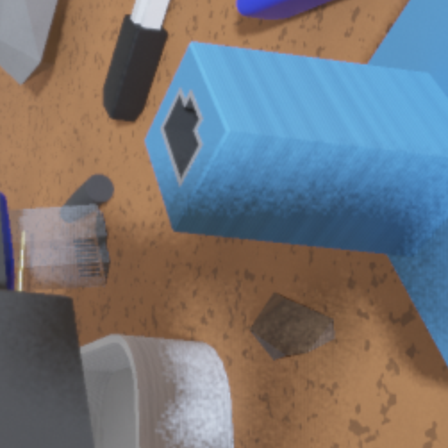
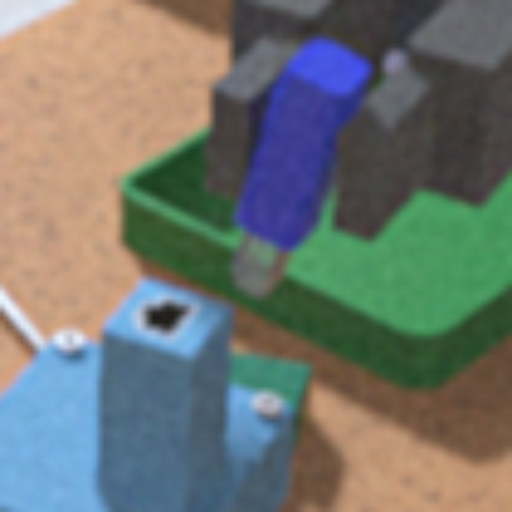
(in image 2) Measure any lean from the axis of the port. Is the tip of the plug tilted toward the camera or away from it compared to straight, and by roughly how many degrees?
Away from the camera, 5°
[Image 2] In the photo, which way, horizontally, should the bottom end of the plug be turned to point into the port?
Right
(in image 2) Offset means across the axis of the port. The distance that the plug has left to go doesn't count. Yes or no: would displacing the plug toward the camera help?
Yes
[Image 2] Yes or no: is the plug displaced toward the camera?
No
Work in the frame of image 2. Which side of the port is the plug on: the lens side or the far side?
the far side
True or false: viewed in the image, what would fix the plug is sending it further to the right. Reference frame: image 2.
False
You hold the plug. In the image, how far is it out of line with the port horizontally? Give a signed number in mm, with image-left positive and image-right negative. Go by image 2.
-19 mm
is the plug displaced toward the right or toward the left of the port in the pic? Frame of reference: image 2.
toward the right
